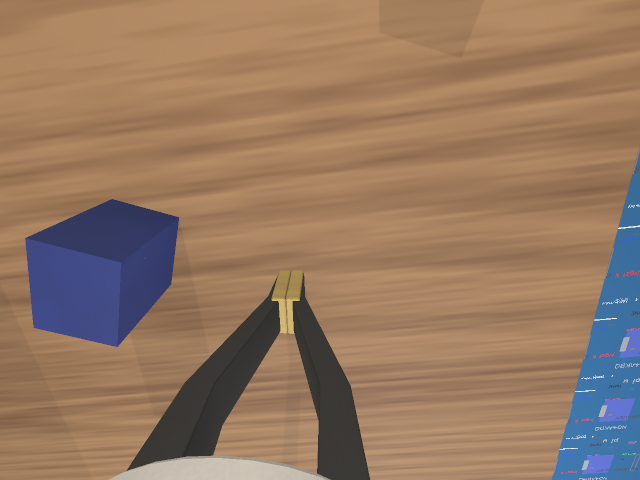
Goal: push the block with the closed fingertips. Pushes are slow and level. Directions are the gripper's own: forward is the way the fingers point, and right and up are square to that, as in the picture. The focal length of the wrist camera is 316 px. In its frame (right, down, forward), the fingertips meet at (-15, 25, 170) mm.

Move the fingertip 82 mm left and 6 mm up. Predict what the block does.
It slides, and turns clockwise by about 50° (seen from above).

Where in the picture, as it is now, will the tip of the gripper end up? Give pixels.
(138, 276)

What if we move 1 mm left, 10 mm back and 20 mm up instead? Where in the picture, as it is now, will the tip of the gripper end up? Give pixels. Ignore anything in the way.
(286, 262)
